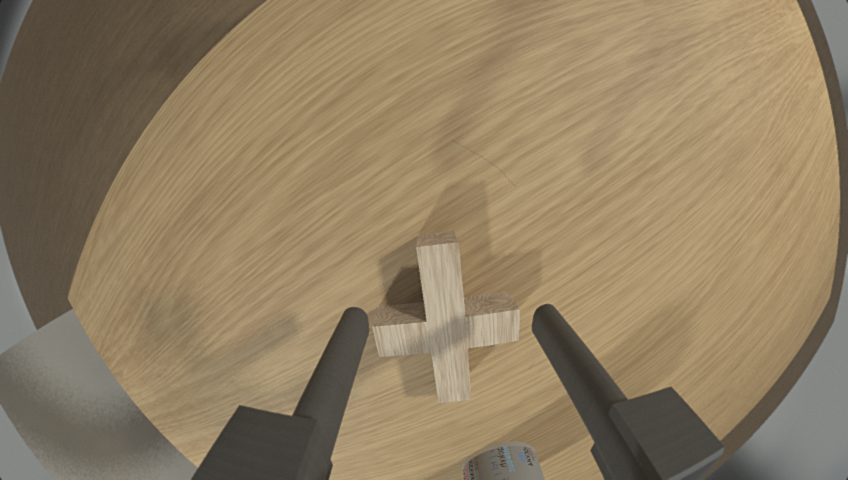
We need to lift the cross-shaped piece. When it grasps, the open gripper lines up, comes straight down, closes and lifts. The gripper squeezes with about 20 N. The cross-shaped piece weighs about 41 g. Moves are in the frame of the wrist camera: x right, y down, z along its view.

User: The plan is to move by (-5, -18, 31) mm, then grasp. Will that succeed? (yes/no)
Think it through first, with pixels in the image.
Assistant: Open fingertips: (369, 269) and (502, 268)
Their height above the table: 20 mm
Way in: clear.
The fingers overlap it by 3 mm from their tips.
Width at the pads: 19 mm
Once gripped, the pads press on it about 10° from head-on.
Weight: about 41 g
Center of mass: (446, 324), 35 mm horizontally from the middle of where it's gripped
The pads can hold that.
Answer: yes

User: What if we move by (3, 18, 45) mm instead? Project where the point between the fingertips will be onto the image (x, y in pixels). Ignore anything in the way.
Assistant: (449, 332)

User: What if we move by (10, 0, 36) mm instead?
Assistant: (465, 304)

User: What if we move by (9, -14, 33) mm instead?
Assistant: (464, 277)

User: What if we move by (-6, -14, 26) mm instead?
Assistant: (433, 279)
